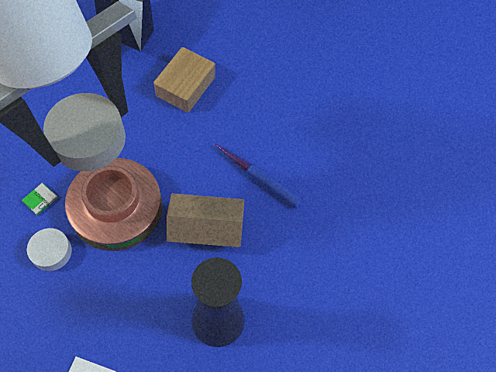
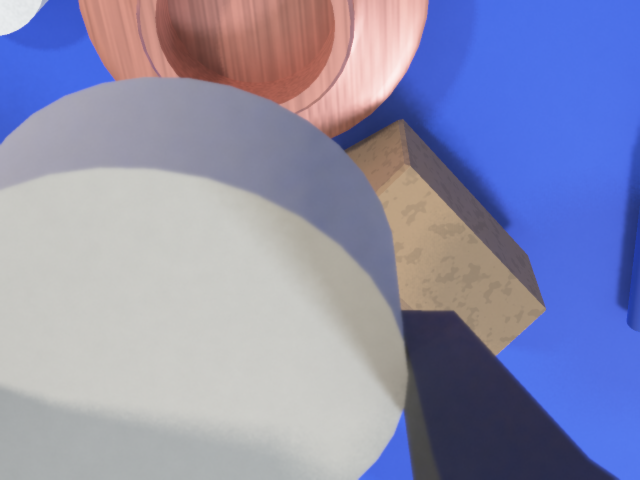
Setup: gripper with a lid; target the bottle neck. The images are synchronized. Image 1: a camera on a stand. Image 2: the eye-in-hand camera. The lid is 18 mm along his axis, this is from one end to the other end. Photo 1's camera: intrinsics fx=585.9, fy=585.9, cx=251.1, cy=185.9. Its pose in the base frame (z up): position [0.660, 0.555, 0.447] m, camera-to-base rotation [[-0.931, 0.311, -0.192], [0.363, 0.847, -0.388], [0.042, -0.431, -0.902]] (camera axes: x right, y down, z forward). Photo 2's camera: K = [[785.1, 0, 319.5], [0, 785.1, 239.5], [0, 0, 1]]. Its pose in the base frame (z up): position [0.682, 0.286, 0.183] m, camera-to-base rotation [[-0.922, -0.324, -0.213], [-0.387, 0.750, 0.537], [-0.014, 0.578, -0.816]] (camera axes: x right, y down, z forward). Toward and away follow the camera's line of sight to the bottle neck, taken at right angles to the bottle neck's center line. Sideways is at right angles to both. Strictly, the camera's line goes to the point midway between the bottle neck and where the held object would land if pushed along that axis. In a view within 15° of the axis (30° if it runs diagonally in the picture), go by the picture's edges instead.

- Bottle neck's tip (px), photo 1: [109, 190]
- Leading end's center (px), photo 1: [88, 139]
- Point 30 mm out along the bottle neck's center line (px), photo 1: [101, 172]
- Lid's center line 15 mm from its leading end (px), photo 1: [83, 127]
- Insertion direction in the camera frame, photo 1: [-0.04, 0.43, 0.90]
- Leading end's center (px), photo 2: [186, 271]
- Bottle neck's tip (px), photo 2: [245, 27]
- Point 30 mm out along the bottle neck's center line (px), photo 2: [228, 93]
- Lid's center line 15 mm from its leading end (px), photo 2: [162, 364]
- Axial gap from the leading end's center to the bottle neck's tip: 77.6 mm
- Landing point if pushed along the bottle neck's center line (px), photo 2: [247, 28]
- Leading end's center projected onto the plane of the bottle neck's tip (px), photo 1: [109, 189]

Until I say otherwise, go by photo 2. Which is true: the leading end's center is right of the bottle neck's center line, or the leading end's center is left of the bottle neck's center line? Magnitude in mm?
Right, 0.4 mm
